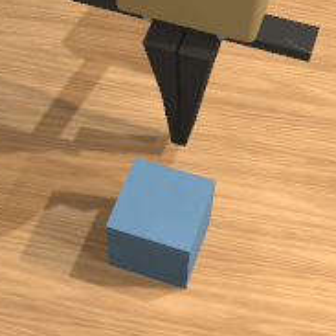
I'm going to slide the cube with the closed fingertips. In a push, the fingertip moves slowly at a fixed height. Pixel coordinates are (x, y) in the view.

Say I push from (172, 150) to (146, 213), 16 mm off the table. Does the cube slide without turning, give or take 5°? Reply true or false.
false
